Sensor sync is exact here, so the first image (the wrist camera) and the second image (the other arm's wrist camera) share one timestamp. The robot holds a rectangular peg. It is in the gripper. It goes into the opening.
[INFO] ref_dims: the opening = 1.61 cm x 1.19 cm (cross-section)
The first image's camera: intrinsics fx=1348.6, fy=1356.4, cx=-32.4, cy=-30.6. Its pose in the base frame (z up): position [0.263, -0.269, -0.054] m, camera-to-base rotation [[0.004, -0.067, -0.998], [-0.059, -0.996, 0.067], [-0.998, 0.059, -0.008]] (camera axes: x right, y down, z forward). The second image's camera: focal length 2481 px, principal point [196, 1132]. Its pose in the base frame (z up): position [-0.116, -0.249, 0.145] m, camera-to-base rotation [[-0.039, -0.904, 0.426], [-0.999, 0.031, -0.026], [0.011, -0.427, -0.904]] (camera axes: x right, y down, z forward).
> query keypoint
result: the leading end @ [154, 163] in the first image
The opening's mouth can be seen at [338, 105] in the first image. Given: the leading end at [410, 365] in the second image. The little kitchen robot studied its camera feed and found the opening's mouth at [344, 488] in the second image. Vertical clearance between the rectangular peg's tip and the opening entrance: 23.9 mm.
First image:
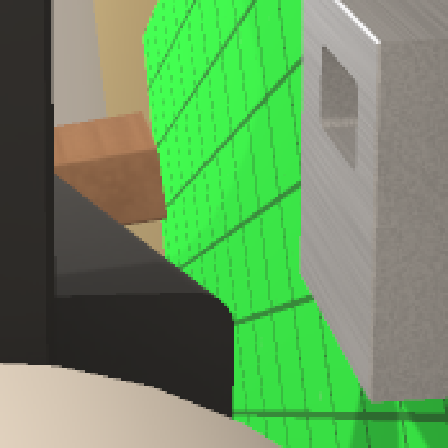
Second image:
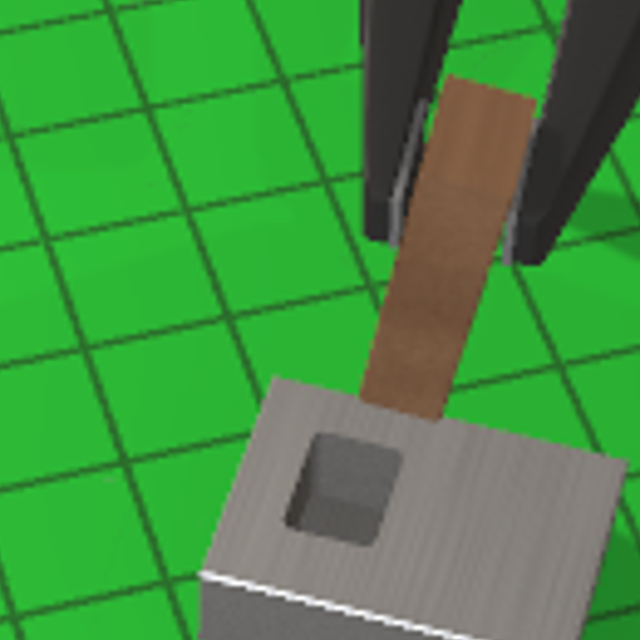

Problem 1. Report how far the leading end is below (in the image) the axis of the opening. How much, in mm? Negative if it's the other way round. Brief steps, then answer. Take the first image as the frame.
Leading end at [154, 163], opening at [338, 105]
Gap along the axis ≈ 23.9 mm
Pushed straight in, it lands at [337, 152]
Its miss has a component of 46.5 px down in the image
Scale that way ≈ 7.86 px/mm
Offset = 46.5 / 7.86 = 5.9 mm
=> +5.9
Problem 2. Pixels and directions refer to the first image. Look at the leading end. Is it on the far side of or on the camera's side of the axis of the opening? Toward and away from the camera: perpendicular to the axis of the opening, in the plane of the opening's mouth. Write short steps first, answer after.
The first image: leading end at [154, 163], opening at [338, 105]
The second image: leading end at [410, 365], opening at [344, 488]
Let g be the gap along the axis, d the offset away from the first image's camera, and s the offset downward in the first image
s ≈ 5.9 mm
In the first image it looks 23.6 mm out along the axis: 0.96 g + 0.26 d = 23.6
In the second image it looks 14.4 mm out along the axis: 0.64 g - 0.75 d + 0.16 s = 14.4
Solving: g = 23.9 mm, d = 2.5 mm
=> far side
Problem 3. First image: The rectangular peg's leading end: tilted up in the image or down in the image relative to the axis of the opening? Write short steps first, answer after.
Leading end at [154, 163]
10 mm back along its center line: [78, 176]
If it were straight, that would be at [77, 168]
The difference has a component of 8.5 px down in the image
At about 7.84 px/mm, that's 8.5 / 7.84 = 1.1 mm
Its tail end leans asin(1.1 / 10) = 6° that way, so its leading end points up in the image
=> up
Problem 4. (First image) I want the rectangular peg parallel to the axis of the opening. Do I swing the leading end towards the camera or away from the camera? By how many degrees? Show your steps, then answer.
If it were straight, the rectangular peg would be seen about 82° from end-on
It's seen about 85° from end-on
Its tail end leans 85 - 82 = 3° away from the camera, so its leading end points towards the camera
=> 3 deg away
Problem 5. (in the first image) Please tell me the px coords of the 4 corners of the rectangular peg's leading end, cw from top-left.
[141, 110], [156, 145], [168, 220], [151, 180]
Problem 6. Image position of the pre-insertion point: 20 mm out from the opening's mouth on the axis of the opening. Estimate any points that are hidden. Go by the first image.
[183, 115]
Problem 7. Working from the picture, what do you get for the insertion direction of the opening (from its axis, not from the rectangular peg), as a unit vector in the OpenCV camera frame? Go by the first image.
[1.00, -0.06, 0.01]
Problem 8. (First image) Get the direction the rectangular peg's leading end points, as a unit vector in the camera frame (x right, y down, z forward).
[0.98, -0.17, -0.02]
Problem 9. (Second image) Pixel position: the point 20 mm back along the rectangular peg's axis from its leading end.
[447, 241]
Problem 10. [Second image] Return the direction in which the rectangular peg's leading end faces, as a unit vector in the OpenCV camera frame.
[-0.12, 0.39, 0.91]
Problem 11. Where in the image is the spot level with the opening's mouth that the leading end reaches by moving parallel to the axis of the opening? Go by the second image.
[393, 500]
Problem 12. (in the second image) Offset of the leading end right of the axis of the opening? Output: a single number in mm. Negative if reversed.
+6.3
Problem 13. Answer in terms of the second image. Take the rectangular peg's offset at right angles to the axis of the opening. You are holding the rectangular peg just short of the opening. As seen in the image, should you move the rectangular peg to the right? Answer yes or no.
No
